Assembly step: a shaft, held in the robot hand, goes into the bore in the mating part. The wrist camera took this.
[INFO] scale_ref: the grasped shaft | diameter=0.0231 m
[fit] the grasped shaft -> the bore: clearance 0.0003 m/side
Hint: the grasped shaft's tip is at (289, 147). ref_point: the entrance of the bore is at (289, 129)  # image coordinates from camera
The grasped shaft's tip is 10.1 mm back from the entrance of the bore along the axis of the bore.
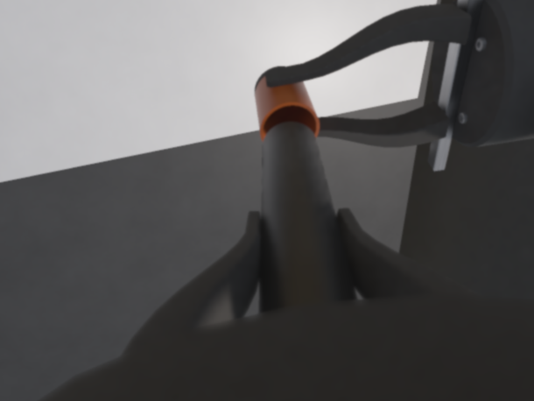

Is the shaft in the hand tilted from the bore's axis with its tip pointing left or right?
Right
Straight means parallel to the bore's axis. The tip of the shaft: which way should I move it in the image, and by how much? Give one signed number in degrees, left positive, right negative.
3°
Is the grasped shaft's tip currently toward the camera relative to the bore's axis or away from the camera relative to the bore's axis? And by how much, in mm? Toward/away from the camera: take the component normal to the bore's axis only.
Away, 2.0 mm
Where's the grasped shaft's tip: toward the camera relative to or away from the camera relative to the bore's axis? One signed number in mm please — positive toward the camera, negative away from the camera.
-2.0
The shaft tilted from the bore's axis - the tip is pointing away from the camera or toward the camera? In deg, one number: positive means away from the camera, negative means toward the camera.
8
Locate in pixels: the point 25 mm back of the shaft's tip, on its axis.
(293, 178)
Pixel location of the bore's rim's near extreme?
(283, 106)
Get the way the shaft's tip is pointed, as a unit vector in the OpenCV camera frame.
[0.06, -0.58, 0.82]
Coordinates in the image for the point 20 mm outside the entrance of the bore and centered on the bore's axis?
(296, 156)
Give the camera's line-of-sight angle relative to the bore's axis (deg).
32 deg
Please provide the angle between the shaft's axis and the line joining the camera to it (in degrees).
27 deg
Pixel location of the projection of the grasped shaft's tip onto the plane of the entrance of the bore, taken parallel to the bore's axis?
(286, 134)
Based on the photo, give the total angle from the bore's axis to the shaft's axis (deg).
8 deg
